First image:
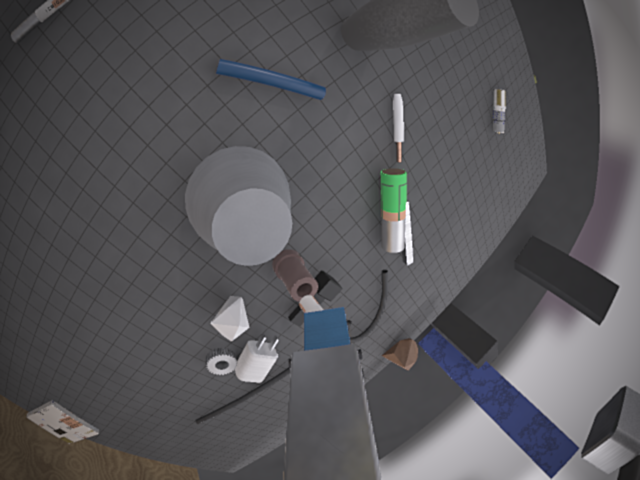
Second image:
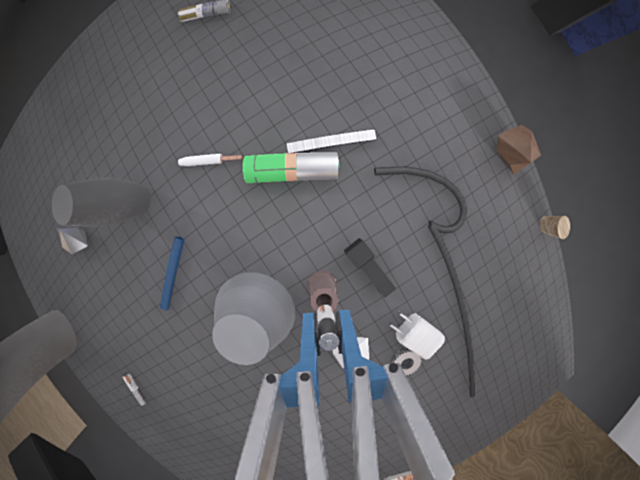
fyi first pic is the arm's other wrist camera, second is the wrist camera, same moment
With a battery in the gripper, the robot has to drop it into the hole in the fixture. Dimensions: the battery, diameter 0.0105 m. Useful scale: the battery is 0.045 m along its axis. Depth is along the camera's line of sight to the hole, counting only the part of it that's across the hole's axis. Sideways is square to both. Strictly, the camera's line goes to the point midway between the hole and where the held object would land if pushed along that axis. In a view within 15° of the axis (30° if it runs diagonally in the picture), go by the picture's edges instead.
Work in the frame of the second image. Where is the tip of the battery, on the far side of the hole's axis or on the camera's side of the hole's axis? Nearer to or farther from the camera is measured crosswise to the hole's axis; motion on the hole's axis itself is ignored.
Far side
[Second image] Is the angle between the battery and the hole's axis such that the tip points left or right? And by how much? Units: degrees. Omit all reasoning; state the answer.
Left, 1 degree
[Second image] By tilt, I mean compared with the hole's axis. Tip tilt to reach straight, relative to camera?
3° toward the camera.
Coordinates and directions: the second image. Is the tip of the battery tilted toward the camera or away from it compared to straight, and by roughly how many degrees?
Away from the camera, 3°
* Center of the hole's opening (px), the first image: (304, 290)
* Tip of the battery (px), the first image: (306, 301)
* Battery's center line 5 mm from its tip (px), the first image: (309, 306)
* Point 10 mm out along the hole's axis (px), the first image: (310, 298)
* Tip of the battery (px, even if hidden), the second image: (325, 311)
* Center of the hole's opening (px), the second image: (324, 301)
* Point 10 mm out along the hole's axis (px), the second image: (324, 306)
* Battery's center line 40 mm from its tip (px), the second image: (328, 338)
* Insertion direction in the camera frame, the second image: [-0.03, -0.16, 0.99]
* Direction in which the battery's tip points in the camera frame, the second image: [-0.03, -0.11, 0.99]
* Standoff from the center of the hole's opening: 0.0113 m
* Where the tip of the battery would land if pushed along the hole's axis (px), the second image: (324, 305)
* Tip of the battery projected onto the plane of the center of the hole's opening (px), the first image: (300, 291)
